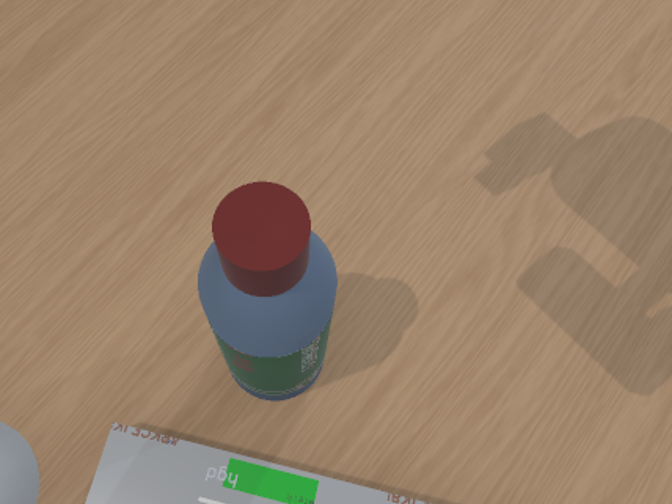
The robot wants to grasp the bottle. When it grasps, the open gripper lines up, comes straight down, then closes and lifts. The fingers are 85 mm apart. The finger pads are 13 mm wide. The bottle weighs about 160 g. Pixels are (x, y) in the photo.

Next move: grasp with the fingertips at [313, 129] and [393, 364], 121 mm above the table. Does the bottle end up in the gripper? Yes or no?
No
